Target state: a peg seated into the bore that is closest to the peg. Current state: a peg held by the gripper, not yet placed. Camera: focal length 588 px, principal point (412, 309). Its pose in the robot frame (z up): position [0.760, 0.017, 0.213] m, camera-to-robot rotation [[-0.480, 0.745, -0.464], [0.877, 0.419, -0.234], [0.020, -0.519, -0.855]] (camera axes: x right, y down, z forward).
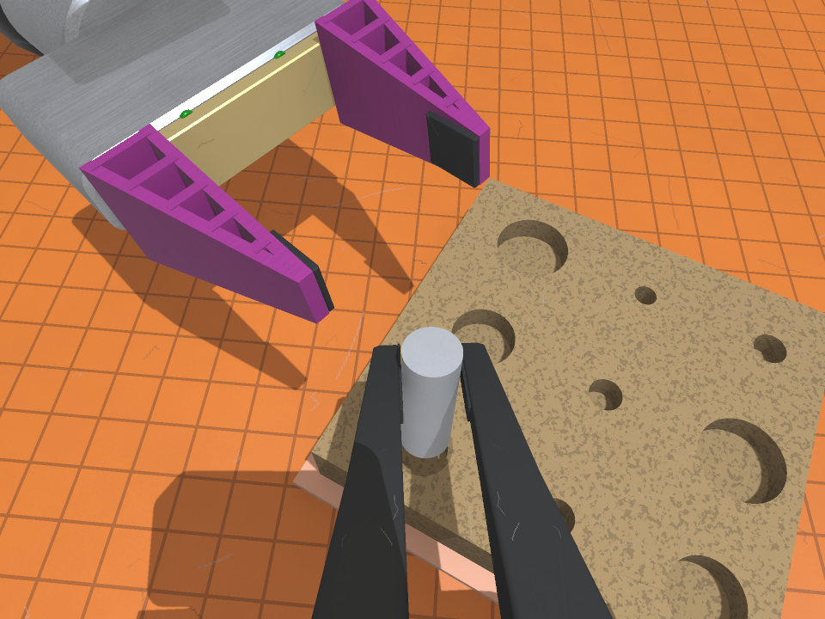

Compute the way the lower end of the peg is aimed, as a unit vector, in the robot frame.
[0.13, 0.06, -0.99]

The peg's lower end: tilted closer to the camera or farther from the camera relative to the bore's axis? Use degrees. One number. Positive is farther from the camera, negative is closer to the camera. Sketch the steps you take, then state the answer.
Lower end at (424, 434)
30 mm back along its center line: (429, 380)
If it were straight, that would be at (429, 395)
The difference has a component of 15.4 px farther from the camera
At about 3.54 px/mm, that's 15.4 / 3.54 = 4.4 mm
Its top leans asin(4.4 / 30) = 8° that way, so its lower end points closer to the camera
Answer: -8

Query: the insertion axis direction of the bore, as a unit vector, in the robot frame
[0.00, 0.00, -1.00]

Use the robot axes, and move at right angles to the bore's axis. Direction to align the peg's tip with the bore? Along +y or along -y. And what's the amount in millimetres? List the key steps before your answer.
Move right ≈ -0.3 mm, along [-0.37, 0.93, 0.00]
Move farther from the camera ≈ 0.8 mm, along [-0.93, -0.37, 0.00]
y: -0.3 × 0.93 + 0.8 × -0.37 = -0.6 mm
Answer: -y, 0.6 mm

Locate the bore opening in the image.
(422, 445)

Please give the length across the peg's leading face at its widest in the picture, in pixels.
50 px

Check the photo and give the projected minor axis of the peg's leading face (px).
45 px

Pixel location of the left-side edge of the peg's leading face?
(399, 431)

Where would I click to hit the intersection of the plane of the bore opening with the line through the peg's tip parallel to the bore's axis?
(423, 448)

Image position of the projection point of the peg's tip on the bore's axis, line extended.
(424, 432)
